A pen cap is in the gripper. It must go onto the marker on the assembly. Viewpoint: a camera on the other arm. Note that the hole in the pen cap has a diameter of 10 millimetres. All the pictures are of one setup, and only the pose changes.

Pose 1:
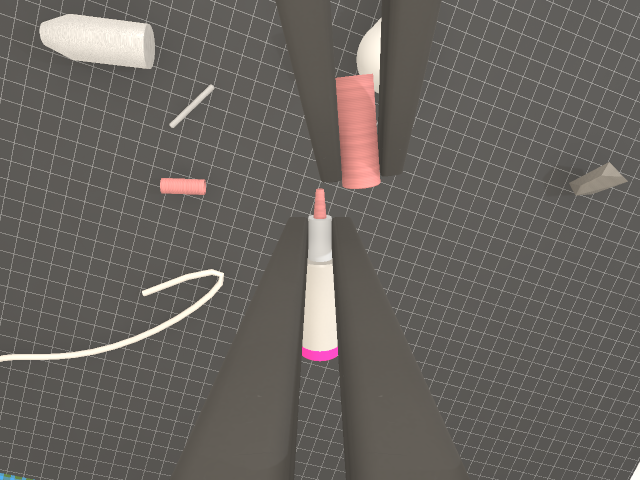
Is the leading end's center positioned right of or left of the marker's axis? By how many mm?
right, 13.8 mm

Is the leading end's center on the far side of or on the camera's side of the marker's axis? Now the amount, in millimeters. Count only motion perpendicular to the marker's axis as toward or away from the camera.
camera's side, 2.7 mm

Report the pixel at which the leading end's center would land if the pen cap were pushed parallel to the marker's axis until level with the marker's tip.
(361, 191)

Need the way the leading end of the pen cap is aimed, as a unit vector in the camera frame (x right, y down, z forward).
[0.11, 0.94, 0.32]

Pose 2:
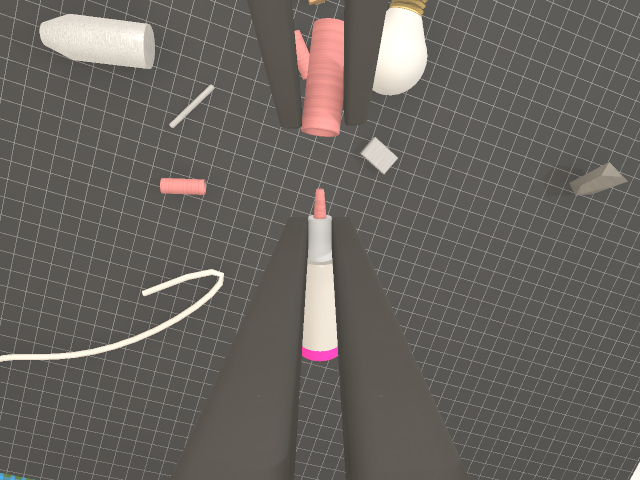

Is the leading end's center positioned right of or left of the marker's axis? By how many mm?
0.0 mm

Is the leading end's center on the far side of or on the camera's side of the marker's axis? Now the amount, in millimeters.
camera's side, 0.4 mm

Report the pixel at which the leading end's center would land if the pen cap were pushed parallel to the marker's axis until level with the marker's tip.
(319, 189)

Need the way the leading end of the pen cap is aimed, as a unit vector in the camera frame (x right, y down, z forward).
[-0.12, 0.99, 0.04]

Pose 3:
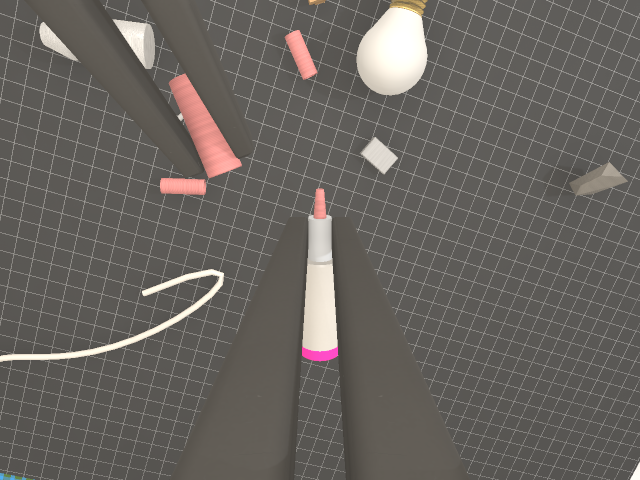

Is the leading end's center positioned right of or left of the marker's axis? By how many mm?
left, 32.2 mm

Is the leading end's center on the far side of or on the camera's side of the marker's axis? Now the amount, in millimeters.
far side, 12.4 mm

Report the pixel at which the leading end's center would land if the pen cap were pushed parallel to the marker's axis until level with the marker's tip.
(226, 184)

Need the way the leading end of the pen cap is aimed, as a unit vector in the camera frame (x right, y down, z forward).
[0.35, 0.91, 0.21]
